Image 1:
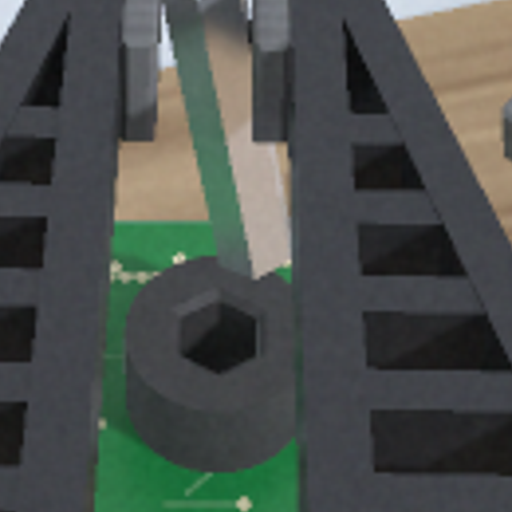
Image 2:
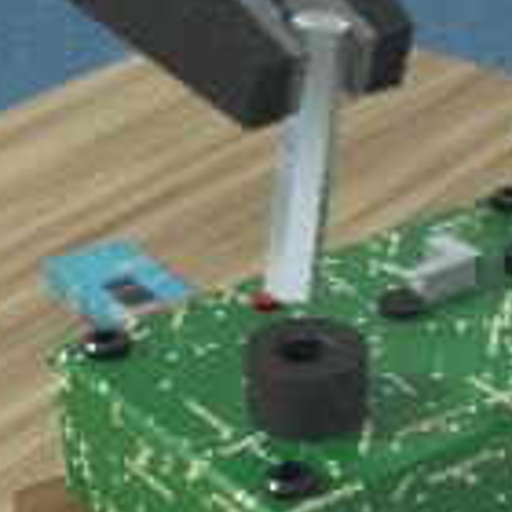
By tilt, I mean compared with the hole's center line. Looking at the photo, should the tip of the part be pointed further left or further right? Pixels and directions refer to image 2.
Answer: It should be pointed further right.
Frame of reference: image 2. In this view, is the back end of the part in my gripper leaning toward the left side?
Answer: No
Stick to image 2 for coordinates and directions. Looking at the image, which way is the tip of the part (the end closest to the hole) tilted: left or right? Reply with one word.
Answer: left
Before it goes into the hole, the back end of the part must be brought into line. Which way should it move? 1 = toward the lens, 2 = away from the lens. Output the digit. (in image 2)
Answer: 1
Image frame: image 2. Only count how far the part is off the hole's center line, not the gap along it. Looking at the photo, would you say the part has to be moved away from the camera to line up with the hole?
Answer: Yes
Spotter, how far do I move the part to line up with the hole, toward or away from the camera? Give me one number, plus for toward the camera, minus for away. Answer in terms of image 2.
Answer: -2.8 mm
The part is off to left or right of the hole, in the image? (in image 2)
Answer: Left
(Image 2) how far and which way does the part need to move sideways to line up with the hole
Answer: 1.3 mm right
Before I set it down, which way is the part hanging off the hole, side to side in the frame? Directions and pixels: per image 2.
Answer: Left
